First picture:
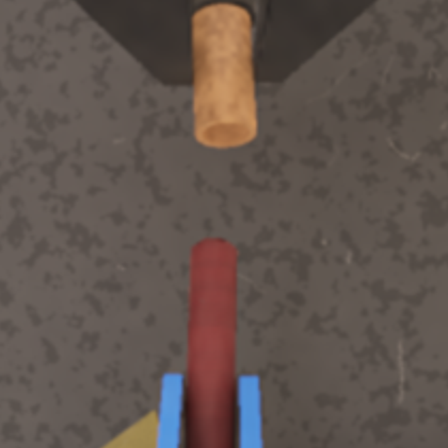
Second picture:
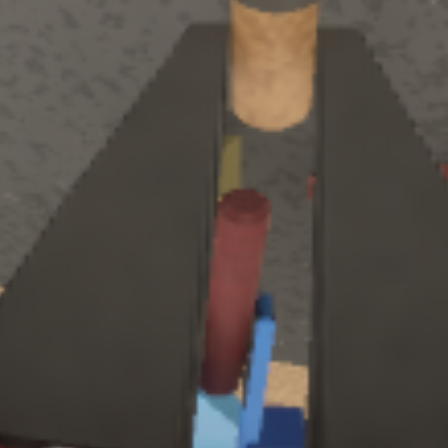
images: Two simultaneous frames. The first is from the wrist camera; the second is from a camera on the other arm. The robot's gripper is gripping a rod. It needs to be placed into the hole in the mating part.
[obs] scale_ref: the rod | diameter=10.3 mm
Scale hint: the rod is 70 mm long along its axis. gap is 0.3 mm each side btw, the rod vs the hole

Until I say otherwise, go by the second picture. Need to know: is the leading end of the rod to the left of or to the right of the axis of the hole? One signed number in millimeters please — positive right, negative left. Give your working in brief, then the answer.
Tip at [245, 200], hole at [271, 101]
Gap along the axis ≈ 27.1 mm
Pushed straight in, it lands at [248, 110]
Its miss has a component of 22.3 px left
Scale that way ≈ 5.73 px/mm
Offset = 22.3 / 5.73 = 3.9 mm
=> -3.9
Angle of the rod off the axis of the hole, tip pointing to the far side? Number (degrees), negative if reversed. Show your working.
Tip at [245, 200]
50 mm back along its center line: [224, 341]
If it were straight, that would be at [241, 323]
The difference has a component of 19.8 px to the near side
At about 3.53 px/mm, that's 19.8 / 3.53 = 5.6 mm
Its rear end leans asin(5.6 / 50) = 6° that way, so its tip points to the far side
=> +6
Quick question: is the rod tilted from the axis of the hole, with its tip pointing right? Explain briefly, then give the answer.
Tip at [245, 200]
50 mm back along its center line: [224, 341]
If it were straight, that would be at [241, 323]
The difference has a component of 14.8 px left
At about 4.48 px/mm, that's 14.8 / 4.48 = 3.3 mm
Its rear end leans asin(3.3 / 50) = 4° that way, so its tip points right
=> Yes
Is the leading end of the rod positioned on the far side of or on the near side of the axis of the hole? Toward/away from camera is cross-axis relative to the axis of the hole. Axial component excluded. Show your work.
The second picture: tip at [245, 200], hole at [271, 101]
The first picture: tip at [214, 244], hole at [225, 133]
Let g be the gap along the axis, d the offset away from the second picture's camera, and s the offset to the right in the second picture
s ≈ -3.9 mm
In the second picture it looks 20.4 mm out along the axis: 0.69 g - 0.72 d - 0.01 s = 20.4
In the first picture it looks 23.2 mm out along the axis: 0.9 g + 0.44 d + 0.03 s = 23.2
Solving: g = 27.1 mm, d = -2.3 mm
=> Near side
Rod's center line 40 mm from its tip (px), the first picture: [209, 421]
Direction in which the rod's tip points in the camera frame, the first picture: [0.02, -0.96, 0.28]
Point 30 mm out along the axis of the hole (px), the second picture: [265, 200]
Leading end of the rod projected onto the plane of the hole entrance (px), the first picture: [209, 129]
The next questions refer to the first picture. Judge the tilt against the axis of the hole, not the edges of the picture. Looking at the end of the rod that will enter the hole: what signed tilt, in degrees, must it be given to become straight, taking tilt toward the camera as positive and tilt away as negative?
7°
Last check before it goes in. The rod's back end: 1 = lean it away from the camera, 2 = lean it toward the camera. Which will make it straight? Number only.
1
